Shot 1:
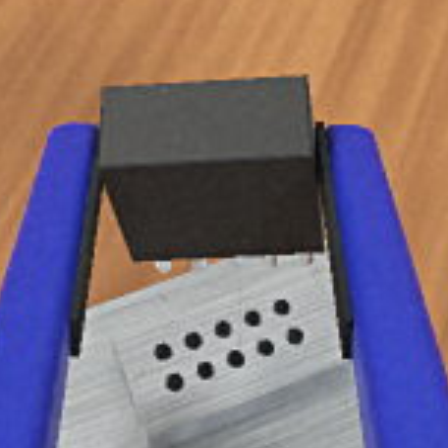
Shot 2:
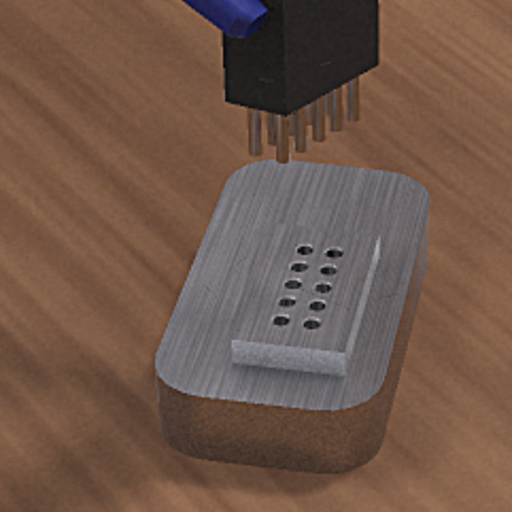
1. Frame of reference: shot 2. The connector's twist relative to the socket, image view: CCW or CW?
CW
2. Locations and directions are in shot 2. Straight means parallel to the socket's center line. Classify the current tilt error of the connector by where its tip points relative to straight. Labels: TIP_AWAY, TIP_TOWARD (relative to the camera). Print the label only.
TIP_TOWARD
